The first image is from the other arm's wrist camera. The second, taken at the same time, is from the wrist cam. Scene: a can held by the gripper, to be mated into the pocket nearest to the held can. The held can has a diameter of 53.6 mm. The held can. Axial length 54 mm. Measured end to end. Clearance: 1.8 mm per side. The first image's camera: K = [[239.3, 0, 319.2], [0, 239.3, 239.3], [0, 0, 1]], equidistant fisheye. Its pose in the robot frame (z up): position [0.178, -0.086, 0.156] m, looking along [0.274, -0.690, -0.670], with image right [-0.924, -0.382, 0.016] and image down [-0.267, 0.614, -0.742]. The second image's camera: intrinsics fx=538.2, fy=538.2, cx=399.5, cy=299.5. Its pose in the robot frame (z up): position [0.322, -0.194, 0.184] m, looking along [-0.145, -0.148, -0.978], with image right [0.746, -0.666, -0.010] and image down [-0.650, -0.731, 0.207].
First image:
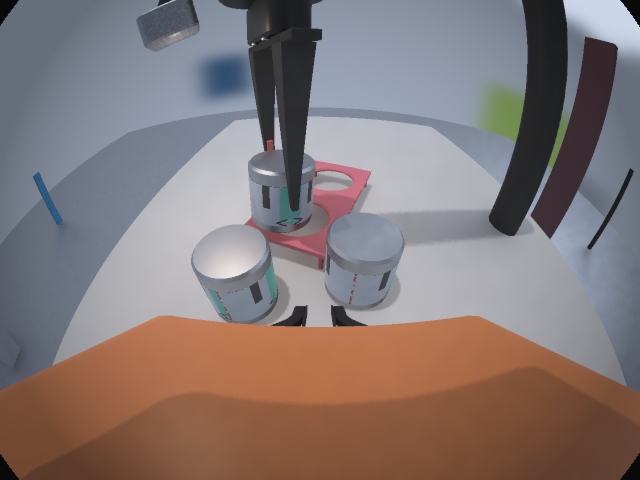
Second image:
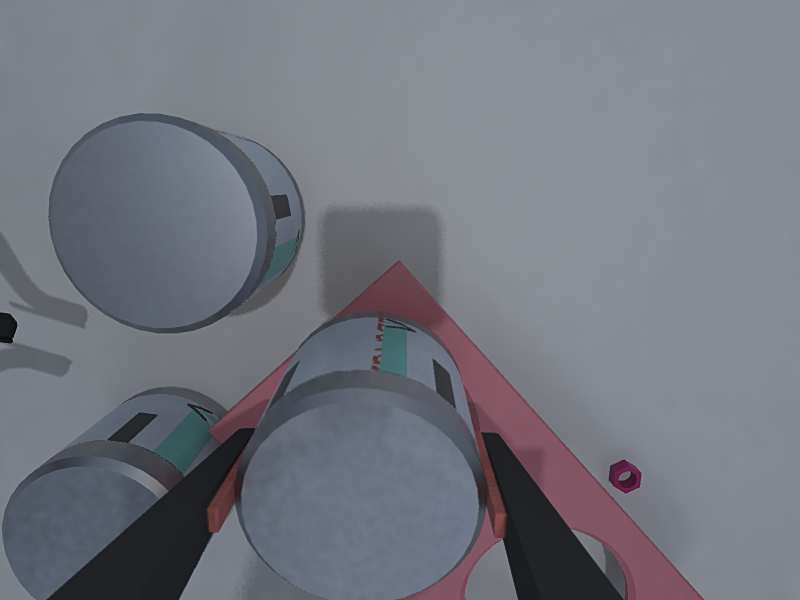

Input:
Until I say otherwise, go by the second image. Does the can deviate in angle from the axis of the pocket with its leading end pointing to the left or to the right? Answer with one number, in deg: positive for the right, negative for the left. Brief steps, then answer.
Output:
Leading end at (374, 392)
50 mm back along its center line: (361, 496)
If it were straight, that would be at (360, 479)
The difference has a component of 2.2 px to the right
At about 4.65 px/mm, that's 2.2 / 4.65 = 0.5 mm
Its back end leans asin(0.5 / 50) = 1° that way, so its leading end points to the left
=> -1

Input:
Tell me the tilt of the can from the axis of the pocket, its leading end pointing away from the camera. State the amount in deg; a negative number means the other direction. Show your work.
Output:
Leading end at (374, 392)
50 mm back along its center line: (361, 496)
If it were straight, that would be at (360, 479)
The difference has a component of 17.1 px further from the camera
At about 4.21 px/mm, that's 17.1 / 4.21 = 4.1 mm
Its back end leans asin(4.1 / 50) = 5° that way, so its leading end points nearer to the camera
=> -5

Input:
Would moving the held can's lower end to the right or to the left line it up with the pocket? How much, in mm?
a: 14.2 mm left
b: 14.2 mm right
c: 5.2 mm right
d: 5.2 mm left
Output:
c

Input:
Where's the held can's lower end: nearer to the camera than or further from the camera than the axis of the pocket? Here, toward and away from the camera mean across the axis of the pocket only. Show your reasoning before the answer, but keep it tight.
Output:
The second image: leading end at (374, 392), pocket at (385, 436)
The first image: leading end at (281, 215), pocket at (299, 215)
Let g be the gap along the axis, d the offset away from the second image's camera, and s the offset to the right in the second image
s ≈ -5.2 mm
In the second image it looks -12.8 mm out along the axis: 0.44 g + 0.9 d + 0.03 s = -12.8
In the first image it looks 0.2 mm out along the axis: 0.81 g + 0.14 d + 0.57 s = 0.2
Solving: g = 6.9 mm, d = -17.4 mm
=> nearer
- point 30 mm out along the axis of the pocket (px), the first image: (297, 187)
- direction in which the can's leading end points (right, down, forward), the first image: [-0.09, 0.76, 0.64]
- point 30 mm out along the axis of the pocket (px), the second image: (381, 487)
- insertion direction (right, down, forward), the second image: [0.01, -0.21, 0.98]
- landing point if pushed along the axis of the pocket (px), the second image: (375, 384)
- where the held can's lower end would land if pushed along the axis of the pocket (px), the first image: (282, 221)

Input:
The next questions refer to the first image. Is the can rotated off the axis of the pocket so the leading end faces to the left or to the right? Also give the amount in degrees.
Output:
left, 4°

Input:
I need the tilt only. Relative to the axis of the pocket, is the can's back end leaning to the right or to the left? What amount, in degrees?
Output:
right, 4°
